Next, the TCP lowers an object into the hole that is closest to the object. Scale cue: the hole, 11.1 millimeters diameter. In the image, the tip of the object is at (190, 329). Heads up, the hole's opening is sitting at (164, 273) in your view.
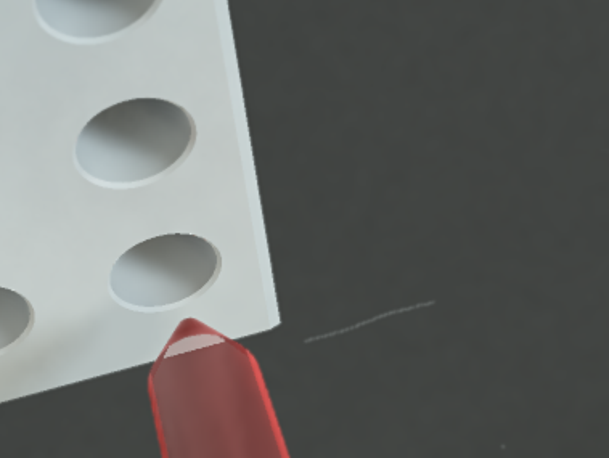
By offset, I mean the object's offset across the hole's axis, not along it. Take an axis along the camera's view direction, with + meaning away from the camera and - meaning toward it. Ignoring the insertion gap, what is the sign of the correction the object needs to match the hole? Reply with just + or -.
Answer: +

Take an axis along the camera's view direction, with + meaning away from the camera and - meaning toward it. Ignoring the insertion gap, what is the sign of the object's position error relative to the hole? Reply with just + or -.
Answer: -

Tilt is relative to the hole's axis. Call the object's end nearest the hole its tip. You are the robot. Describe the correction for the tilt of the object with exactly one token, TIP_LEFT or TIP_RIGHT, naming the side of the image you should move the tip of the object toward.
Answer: TIP_LEFT

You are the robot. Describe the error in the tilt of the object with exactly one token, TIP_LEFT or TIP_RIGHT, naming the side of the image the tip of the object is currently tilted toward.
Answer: TIP_RIGHT

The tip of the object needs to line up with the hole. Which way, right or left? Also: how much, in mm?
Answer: Left, 1 mm

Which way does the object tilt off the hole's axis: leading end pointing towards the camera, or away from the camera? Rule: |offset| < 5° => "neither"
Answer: Away

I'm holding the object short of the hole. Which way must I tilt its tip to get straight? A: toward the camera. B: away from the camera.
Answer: A

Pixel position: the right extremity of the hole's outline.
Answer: (216, 256)

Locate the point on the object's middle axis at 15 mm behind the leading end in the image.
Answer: (215, 423)

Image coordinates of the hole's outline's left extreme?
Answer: (112, 290)

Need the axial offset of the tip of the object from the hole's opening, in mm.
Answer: 9 mm

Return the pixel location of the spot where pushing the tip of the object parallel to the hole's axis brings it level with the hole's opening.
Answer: (164, 258)
